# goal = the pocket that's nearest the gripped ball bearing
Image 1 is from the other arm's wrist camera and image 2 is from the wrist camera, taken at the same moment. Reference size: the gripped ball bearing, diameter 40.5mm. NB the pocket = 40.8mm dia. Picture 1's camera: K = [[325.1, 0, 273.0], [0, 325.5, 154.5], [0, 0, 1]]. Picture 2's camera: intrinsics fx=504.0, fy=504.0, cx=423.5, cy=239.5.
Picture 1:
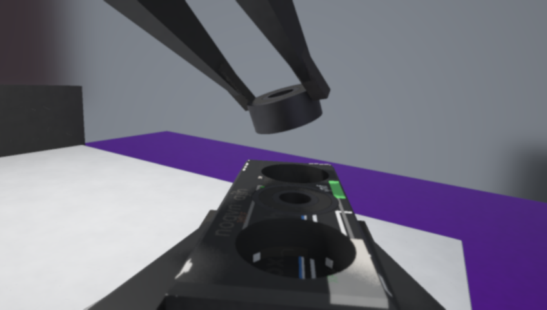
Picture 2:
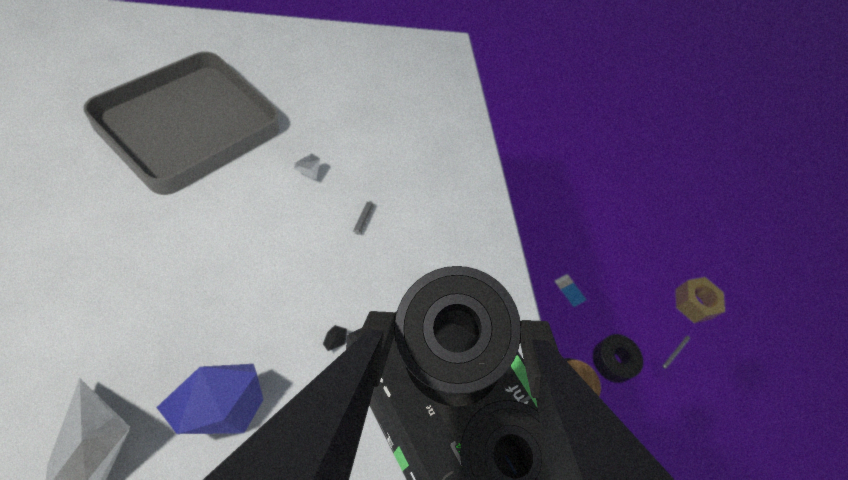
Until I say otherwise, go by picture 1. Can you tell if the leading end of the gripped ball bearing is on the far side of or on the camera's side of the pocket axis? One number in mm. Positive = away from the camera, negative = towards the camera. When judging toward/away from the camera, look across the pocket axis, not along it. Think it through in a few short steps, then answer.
Picture 1: leading end at [288, 121], pocket at [295, 172]
Picture 2: leading end at [456, 332], pocket at [453, 354]
Let g be the gap along the axis, d the offset away from picture 1's camera, and s the offset to the right in picture 1
s ≈ -5.8 mm
In picture 1 it looks 29.6 mm out along the axis: 0.96 g + 0.27 d = 29.6
In picture 2 it looks -3.5 mm across the axis (right is positive): -0.9 d + 0.43 s = -3.5
Solving: g = 30.5 mm, d = 1.1 mm
So: 1.1
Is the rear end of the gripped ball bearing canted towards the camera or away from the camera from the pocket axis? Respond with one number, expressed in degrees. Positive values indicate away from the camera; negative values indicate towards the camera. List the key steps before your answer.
If it were straight, the gripped ball bearing would be seen about 83° from end-on
It's seen about 76° from end-on
Its rear end leans 83 - 76 = 7° towards the camera, so its leading end points away from the camera
So: -7
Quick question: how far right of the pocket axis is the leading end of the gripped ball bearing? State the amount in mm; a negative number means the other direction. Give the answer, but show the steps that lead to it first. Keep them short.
Leading end at [288, 121], pocket at [295, 172]
Gap along the axis ≈ 30.4 mm
Pushed straight in, it lands at [285, 171]
Its miss has a component of 9.6 px left
Scale that way ≈ 1.66 px/mm
Offset = 9.6 / 1.66 = 5.8 mm
So: -5.8
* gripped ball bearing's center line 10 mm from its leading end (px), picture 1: [283, 104]
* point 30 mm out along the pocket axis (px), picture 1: [298, 122]
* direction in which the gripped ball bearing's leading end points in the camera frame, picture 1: [0.28, 0.91, 0.32]
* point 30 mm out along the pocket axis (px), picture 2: [471, 328]
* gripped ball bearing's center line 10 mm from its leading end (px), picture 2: [457, 329]
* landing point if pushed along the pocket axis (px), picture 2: [440, 358]
